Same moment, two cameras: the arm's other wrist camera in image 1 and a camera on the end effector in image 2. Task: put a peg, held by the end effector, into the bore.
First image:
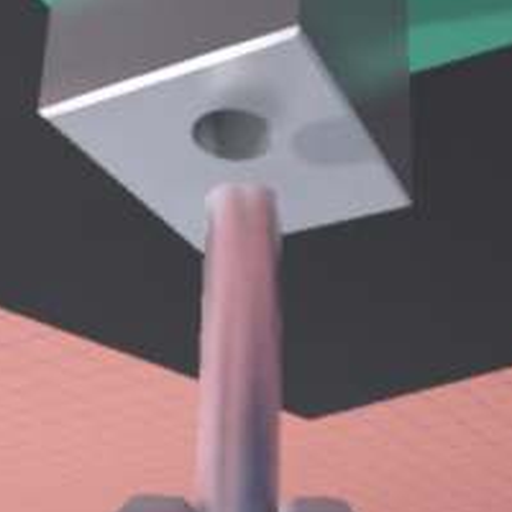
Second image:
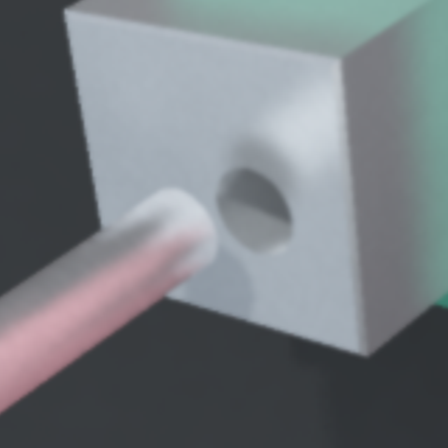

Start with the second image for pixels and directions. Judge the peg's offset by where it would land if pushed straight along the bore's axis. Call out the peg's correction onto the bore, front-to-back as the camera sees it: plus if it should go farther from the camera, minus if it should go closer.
-2.5 mm

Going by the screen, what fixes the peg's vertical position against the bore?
Bring it lower

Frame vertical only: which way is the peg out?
Toward the top

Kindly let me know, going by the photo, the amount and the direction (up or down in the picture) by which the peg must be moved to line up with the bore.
Down, 2.4 mm
